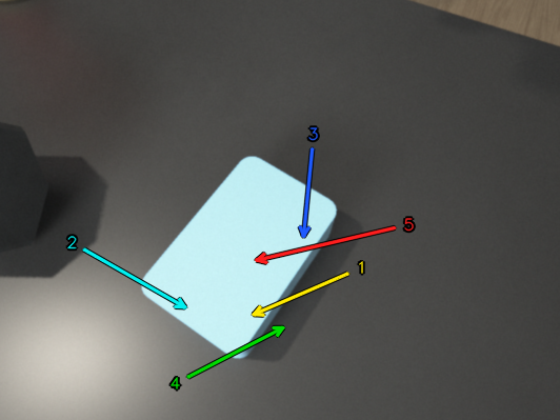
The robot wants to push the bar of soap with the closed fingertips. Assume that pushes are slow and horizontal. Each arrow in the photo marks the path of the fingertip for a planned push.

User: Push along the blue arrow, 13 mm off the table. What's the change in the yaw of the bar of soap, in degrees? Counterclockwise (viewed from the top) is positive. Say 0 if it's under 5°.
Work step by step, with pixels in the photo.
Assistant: The push goes from (312, 149) to (303, 235).
In the photo, it goes mostly down.
The center of mass is at (245, 254).
The push's line passes right of the center of mass.
Pushing down, right of the center of mass, turns it clockwise.
Answer: -17
